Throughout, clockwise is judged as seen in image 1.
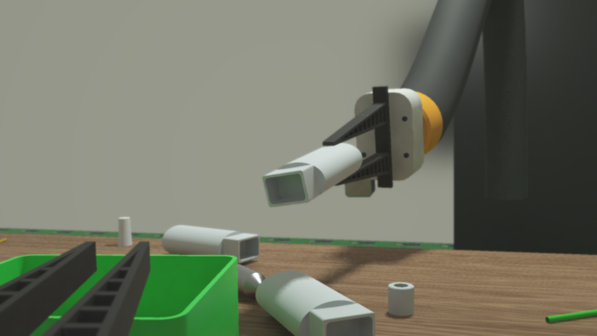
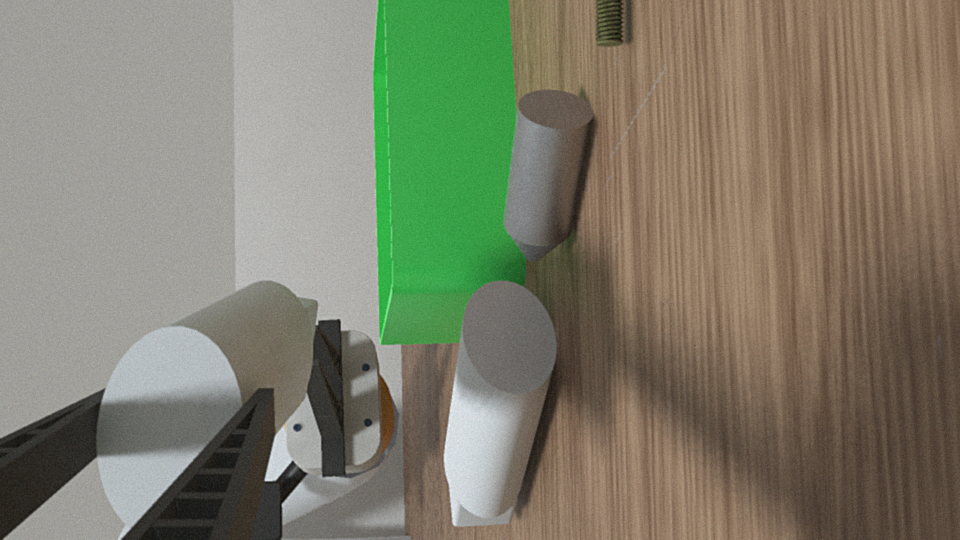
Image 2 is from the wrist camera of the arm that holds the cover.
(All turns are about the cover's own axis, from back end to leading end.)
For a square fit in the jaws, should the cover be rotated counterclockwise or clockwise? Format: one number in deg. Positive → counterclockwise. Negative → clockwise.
-9
